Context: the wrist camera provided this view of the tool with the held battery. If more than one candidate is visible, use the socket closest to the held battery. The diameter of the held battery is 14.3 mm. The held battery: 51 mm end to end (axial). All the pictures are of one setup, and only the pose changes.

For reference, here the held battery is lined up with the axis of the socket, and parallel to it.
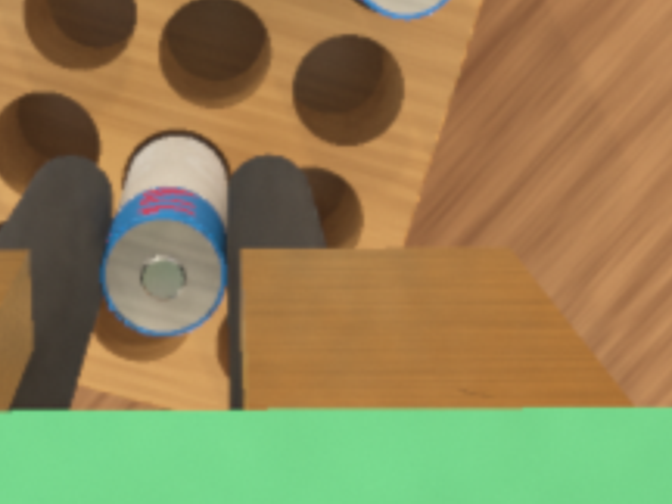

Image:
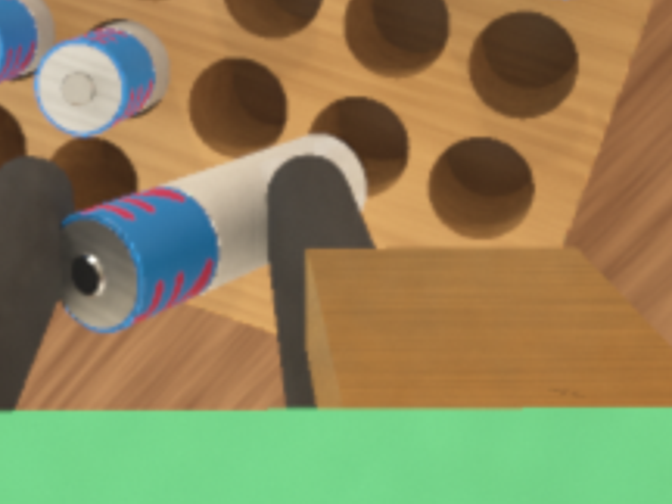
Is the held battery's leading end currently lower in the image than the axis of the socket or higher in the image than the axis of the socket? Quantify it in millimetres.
Lower, 1.0 mm
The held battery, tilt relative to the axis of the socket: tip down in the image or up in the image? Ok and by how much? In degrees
Up, 1.6 degrees
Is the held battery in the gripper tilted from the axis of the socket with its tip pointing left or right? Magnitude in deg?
Right, 21.5 degrees
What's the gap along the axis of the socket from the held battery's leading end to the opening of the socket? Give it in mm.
Unclear when looking along the axis: about 14 to 37 mm. A look from the side would settle it.

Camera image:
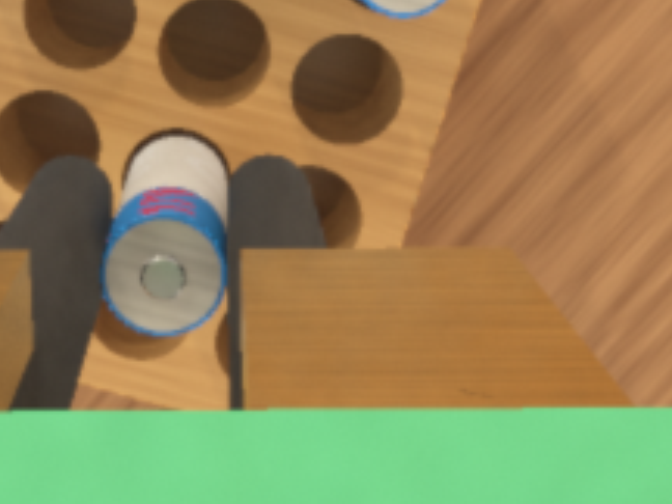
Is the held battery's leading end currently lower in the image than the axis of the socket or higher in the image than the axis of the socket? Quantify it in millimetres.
0.0 mm
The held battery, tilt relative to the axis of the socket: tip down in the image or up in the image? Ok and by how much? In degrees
Up, 0.2 degrees
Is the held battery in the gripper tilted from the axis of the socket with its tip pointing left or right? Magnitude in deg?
0.0 degrees
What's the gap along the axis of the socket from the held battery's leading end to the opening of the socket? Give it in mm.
Unclear when looking along the axis: about 0 to 16 mm. A look from the side would settle it.

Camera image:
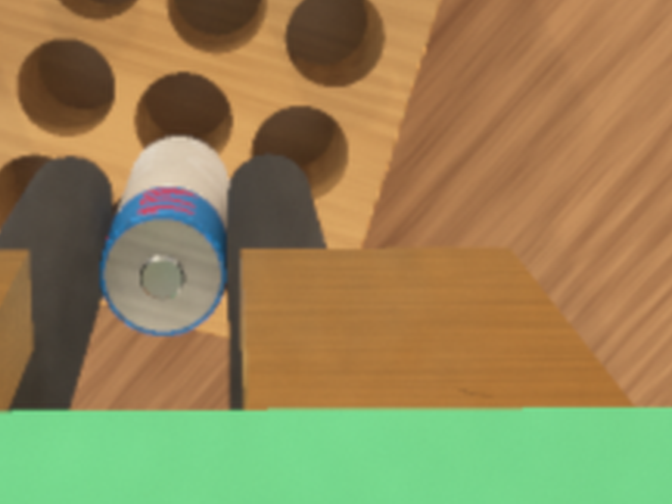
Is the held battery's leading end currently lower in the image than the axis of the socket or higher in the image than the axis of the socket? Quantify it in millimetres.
Lower, 4.6 mm
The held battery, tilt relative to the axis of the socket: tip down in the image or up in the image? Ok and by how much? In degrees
Down, 0.1 degrees
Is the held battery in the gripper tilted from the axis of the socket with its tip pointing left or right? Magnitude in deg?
Right, 0.4 degrees
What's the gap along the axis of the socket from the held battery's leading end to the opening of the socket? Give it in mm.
Unclear when looking along the axis: about 20 to 45 mm. A look from the side would settle it.

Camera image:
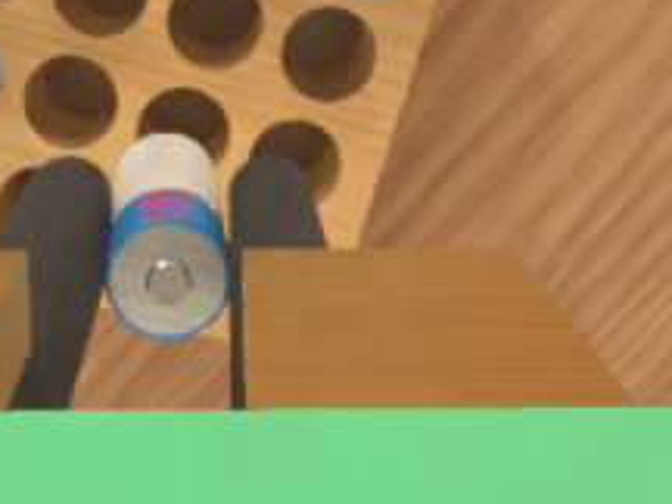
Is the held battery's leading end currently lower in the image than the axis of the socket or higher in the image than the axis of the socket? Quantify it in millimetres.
Higher, 0.6 mm
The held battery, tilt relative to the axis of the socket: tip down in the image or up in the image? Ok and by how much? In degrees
Down, 0.1 degrees
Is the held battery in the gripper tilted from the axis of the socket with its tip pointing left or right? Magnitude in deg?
Left, 2.5 degrees
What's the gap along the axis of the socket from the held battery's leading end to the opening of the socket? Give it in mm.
Unclear when looking along the axis: about 29 to 55 mm. A look from the side would settle it.

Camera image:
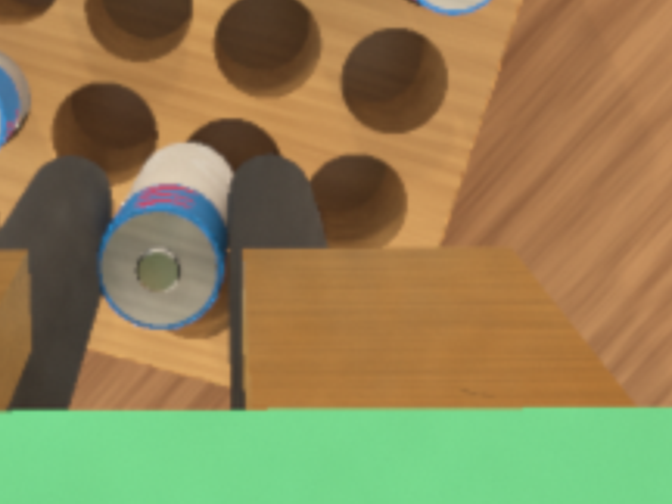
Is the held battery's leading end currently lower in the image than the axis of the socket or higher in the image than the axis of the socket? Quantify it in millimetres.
Lower, 0.7 mm
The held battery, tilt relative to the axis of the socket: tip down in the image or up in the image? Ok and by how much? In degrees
Down, 2.8 degrees
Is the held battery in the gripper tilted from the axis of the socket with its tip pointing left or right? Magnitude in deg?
Right, 2.1 degrees
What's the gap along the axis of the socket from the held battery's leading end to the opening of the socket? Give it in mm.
Unclear when looking along the axis: about 3 to 26 mm. A look from the side would settle it.
